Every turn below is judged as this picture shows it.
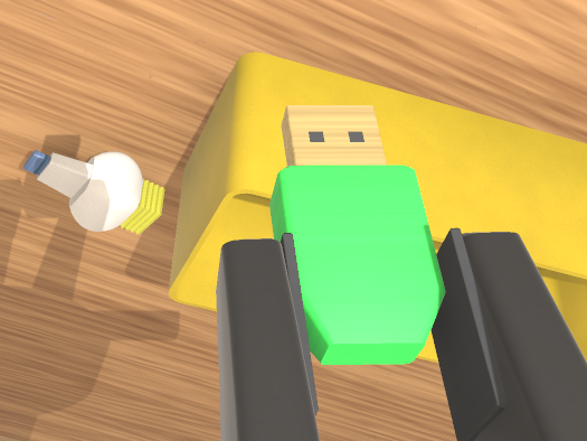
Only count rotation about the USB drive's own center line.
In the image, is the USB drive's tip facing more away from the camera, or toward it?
away

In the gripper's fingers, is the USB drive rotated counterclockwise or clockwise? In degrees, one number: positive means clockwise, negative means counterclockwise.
2.3
